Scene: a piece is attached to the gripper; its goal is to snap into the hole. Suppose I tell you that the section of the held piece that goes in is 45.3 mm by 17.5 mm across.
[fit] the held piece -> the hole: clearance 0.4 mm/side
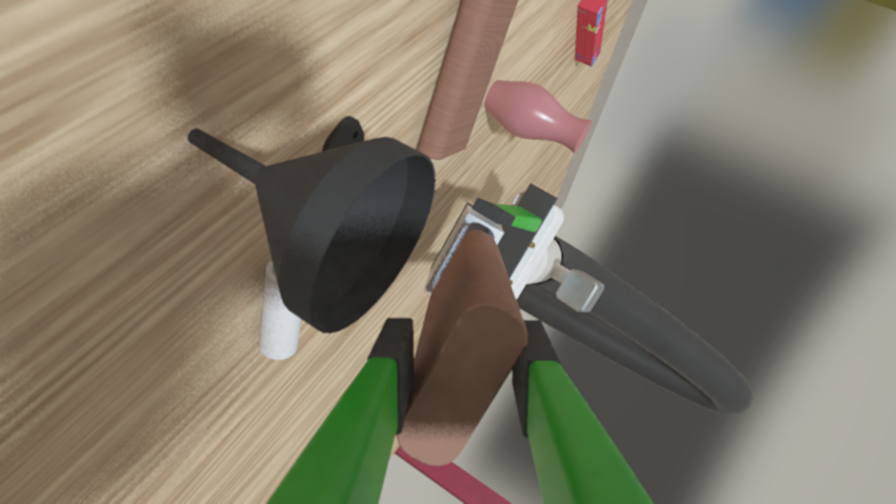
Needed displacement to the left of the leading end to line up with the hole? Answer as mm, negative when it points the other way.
-0.1
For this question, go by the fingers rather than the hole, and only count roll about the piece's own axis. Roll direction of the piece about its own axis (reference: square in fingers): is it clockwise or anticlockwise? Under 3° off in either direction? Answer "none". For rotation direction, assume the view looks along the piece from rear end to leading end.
Clockwise
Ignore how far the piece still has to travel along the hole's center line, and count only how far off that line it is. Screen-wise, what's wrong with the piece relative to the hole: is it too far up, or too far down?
It's too far up on the screen.
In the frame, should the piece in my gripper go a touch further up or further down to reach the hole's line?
down
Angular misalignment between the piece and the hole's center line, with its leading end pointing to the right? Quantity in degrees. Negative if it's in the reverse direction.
0
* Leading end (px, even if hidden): x=462, y=274
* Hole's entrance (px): x=463, y=262
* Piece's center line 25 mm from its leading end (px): x=462, y=287
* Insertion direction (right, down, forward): [0.03, -0.18, 0.98]
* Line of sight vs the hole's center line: 11°
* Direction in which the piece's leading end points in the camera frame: [0.04, -0.18, 0.98]
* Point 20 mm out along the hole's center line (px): x=463, y=270
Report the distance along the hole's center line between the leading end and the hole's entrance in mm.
Can't tell exactly from nearly end-on: roughly 30 to 60 mm. A side view would help.
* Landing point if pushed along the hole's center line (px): x=463, y=259
